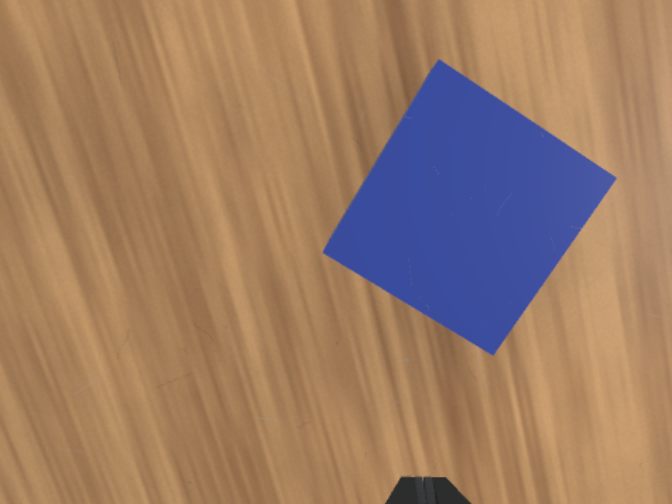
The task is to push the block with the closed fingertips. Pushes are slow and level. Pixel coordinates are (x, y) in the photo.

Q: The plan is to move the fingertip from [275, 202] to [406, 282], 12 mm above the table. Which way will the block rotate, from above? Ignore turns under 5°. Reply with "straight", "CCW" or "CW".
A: CCW
